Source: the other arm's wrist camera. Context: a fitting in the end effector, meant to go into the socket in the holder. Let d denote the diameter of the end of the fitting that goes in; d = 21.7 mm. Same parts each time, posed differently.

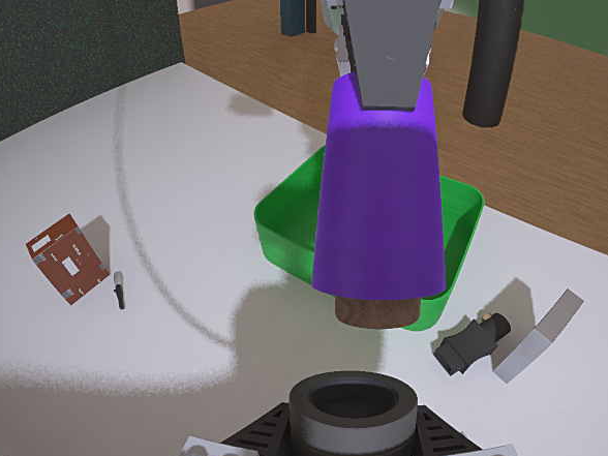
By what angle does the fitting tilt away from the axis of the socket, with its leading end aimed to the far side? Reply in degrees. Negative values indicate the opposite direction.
-2
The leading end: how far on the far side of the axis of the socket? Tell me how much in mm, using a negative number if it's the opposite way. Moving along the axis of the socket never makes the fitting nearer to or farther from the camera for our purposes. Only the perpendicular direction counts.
-0.3
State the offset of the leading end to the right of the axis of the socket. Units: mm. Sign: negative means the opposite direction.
5.7
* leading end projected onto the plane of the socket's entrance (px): (374, 396)

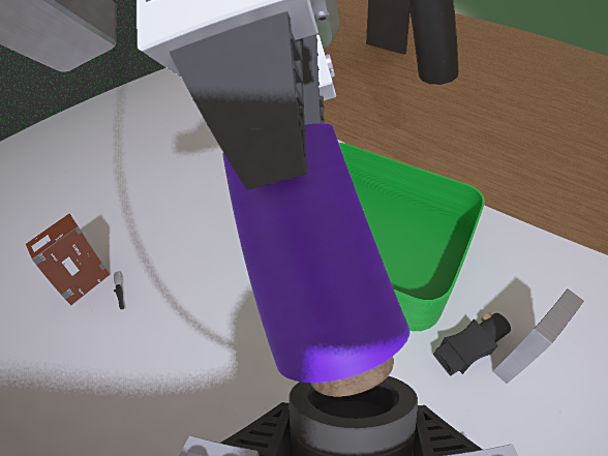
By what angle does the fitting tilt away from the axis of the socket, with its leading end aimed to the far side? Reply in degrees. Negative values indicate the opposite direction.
3
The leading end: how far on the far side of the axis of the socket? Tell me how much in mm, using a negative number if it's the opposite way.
-4.9
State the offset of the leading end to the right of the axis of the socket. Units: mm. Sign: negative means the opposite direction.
-0.1
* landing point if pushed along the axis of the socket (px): (352, 404)

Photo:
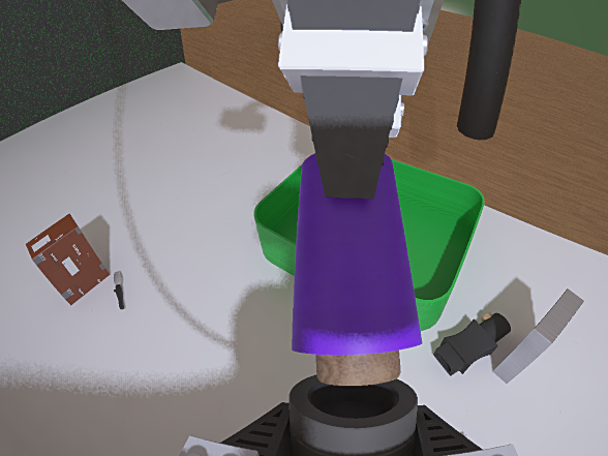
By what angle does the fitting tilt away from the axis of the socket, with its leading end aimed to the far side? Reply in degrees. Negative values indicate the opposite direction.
-18
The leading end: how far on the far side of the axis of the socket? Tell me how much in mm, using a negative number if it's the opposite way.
-2.3
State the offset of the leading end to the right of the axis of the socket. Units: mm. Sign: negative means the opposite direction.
1.4
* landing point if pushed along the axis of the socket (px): (358, 399)

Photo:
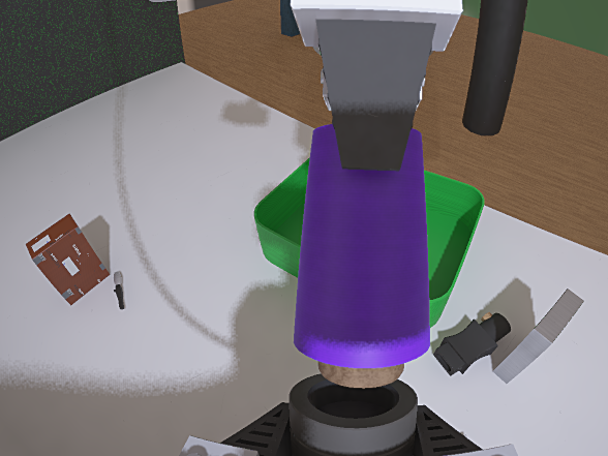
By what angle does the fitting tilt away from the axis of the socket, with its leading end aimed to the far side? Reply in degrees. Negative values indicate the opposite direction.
0
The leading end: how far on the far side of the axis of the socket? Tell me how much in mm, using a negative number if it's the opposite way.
-3.2
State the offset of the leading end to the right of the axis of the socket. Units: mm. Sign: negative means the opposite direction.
1.8
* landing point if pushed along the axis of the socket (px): (360, 401)

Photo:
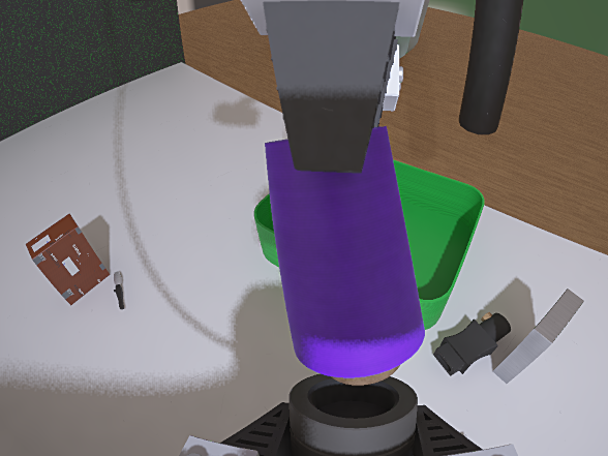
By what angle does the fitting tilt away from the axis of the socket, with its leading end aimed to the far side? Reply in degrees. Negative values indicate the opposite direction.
14
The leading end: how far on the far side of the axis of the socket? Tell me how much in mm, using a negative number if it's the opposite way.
2.0
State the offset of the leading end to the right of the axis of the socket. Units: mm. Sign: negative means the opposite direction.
2.5
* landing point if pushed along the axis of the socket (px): (362, 392)

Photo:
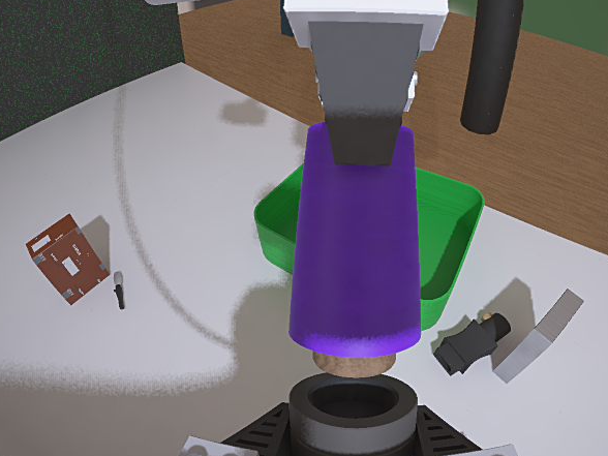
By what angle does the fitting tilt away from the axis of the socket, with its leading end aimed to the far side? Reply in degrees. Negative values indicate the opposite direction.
0
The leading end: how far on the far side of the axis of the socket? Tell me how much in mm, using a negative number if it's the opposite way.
0.0
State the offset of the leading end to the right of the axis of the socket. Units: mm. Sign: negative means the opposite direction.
0.0
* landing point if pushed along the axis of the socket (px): (353, 395)

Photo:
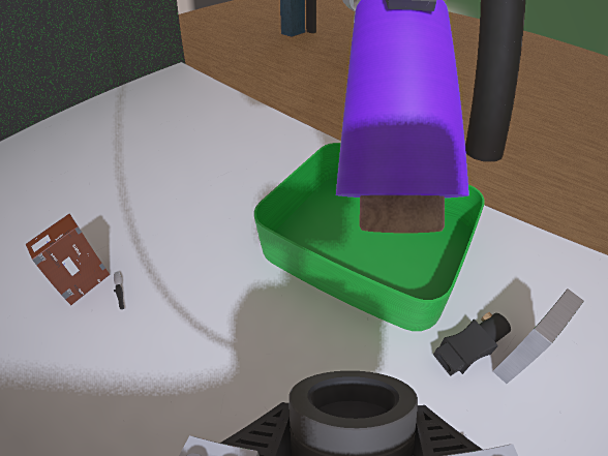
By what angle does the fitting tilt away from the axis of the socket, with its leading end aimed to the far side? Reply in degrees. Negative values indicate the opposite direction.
0
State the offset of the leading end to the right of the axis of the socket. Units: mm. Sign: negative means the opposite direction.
11.2
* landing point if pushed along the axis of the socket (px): (395, 396)
